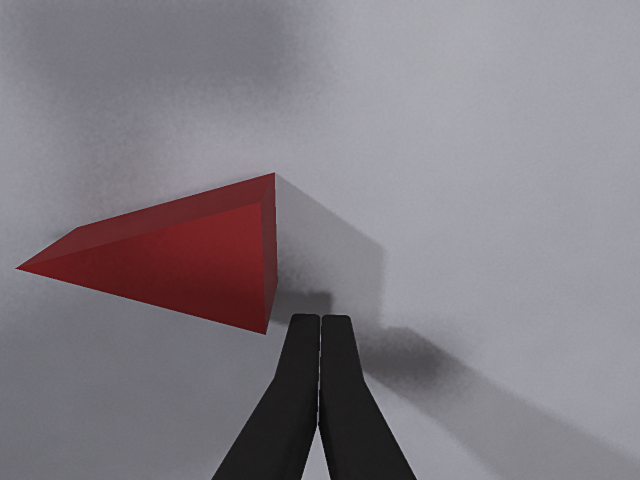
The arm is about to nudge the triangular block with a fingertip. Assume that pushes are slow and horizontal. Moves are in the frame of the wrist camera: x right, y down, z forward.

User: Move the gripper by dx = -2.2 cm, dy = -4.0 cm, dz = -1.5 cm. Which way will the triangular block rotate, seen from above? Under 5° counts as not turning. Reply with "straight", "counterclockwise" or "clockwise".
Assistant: counterclockwise
